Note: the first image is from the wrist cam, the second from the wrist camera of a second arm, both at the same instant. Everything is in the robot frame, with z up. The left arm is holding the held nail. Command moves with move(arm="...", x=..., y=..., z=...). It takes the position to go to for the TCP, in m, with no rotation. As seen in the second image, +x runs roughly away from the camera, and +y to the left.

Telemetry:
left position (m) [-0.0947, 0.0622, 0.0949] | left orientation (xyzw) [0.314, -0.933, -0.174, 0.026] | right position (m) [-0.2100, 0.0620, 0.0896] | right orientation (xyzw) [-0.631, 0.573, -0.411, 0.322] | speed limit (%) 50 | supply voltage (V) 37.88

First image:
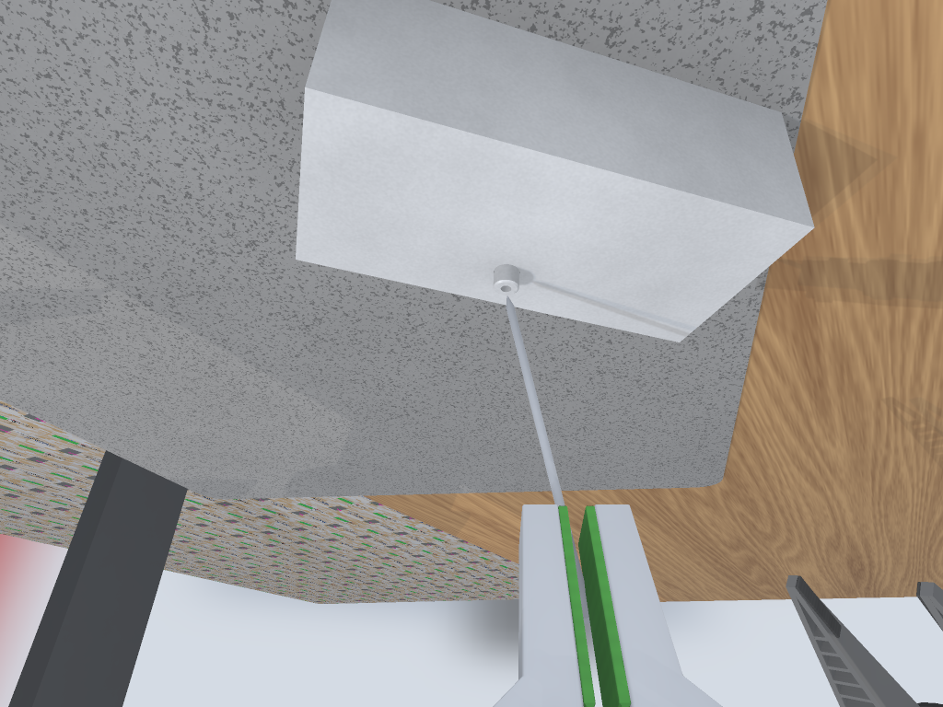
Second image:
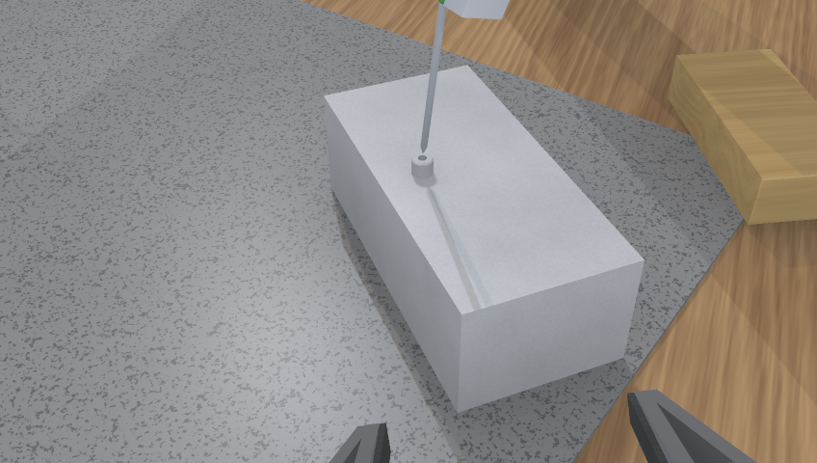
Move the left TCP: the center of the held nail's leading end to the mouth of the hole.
move(arm="left", x=-0.0943, y=0.0623, z=0.0929)
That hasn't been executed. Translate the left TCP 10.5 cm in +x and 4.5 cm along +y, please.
move(arm="left", x=0.0103, y=0.1072, z=0.0949)
